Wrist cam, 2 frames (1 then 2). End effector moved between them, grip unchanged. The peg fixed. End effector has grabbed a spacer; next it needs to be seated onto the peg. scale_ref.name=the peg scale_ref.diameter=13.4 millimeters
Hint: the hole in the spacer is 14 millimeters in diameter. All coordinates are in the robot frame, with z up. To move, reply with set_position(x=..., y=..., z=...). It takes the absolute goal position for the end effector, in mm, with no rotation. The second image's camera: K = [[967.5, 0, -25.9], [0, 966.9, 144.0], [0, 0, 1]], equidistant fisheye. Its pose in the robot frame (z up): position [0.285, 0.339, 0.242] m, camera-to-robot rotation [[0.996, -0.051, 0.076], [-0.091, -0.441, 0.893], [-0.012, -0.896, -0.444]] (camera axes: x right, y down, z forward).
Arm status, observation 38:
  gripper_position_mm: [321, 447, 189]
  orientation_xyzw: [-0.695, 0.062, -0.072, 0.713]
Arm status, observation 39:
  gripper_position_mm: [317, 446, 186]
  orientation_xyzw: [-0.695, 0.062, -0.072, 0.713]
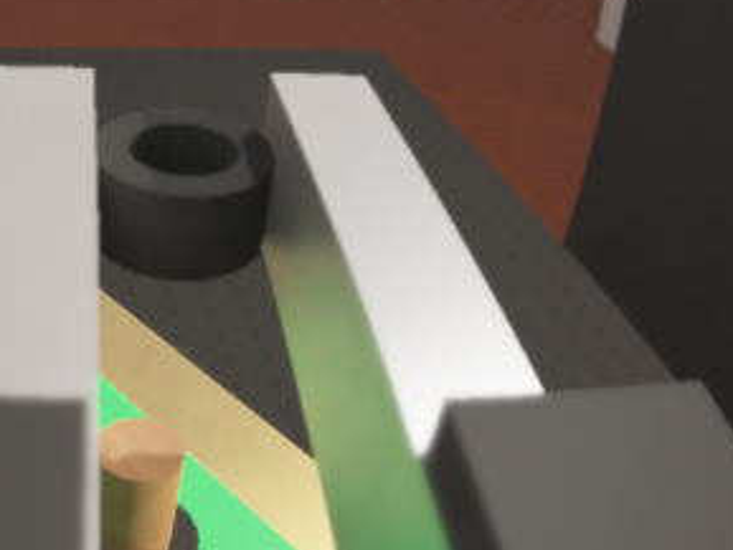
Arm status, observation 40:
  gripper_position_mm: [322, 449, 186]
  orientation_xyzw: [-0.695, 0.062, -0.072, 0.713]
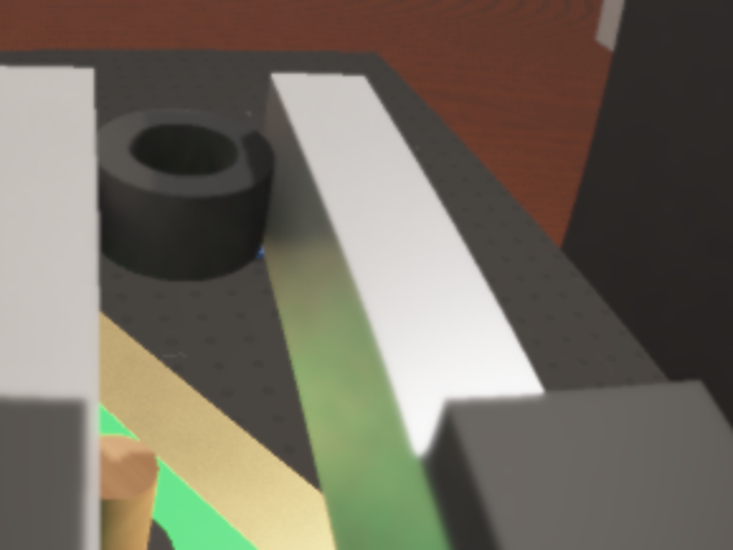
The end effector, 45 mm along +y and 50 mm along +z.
set_position(x=322, y=494, z=236)
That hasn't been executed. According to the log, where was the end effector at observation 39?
[317, 446, 186]
